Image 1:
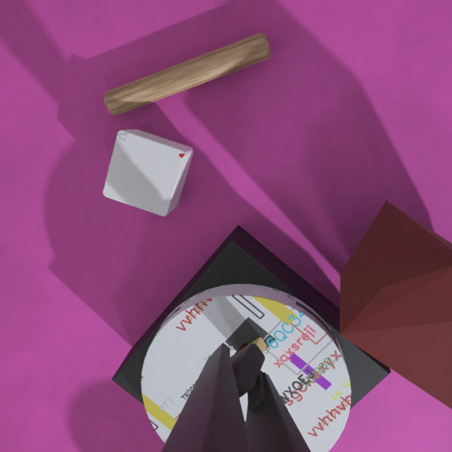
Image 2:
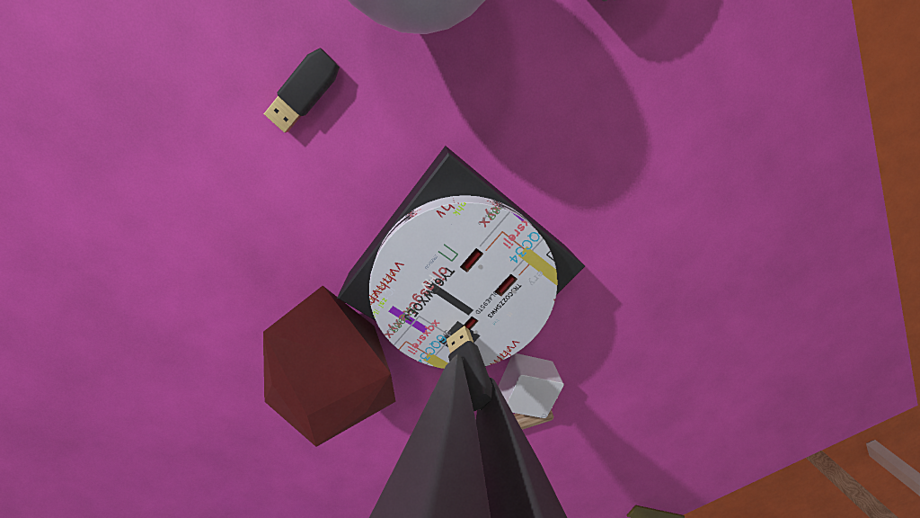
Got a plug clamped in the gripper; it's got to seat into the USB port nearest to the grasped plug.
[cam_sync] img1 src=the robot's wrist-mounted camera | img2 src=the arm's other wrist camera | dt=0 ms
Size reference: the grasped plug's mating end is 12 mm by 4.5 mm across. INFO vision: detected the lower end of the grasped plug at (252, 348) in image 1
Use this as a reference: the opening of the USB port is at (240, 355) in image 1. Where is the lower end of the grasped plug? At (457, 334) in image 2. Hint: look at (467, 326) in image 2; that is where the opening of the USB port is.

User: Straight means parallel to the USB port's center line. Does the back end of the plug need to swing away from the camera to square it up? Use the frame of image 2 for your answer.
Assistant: No
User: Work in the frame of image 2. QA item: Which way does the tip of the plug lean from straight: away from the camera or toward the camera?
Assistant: The tip leans 8.5° toward the camera.
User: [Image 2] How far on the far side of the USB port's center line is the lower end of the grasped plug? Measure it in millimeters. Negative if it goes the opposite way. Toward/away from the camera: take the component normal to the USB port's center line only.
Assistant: 3.3
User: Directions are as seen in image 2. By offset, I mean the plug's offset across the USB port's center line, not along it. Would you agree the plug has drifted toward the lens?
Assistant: No
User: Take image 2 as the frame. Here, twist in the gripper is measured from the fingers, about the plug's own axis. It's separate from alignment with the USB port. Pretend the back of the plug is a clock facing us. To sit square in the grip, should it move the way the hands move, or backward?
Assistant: It should move backward, 12.3°.
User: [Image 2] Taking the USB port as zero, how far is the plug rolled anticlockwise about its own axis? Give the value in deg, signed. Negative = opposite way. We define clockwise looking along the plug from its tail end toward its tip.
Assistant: -12.1
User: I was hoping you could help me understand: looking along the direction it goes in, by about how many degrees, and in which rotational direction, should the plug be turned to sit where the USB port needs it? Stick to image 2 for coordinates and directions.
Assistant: 12.1° counterclockwise
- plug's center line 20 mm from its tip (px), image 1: (242, 367)
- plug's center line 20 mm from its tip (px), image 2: (466, 363)
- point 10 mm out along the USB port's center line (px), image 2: (469, 338)
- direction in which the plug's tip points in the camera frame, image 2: [-0.22, -0.50, 0.84]
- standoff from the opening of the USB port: 0.7 mm
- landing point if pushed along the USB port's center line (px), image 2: (457, 333)
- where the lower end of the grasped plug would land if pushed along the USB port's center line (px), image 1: (252, 347)
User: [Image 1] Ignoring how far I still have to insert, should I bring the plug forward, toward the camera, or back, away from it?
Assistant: I should bring it back.
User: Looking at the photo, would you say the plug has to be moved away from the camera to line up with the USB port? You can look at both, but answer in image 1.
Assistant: Yes
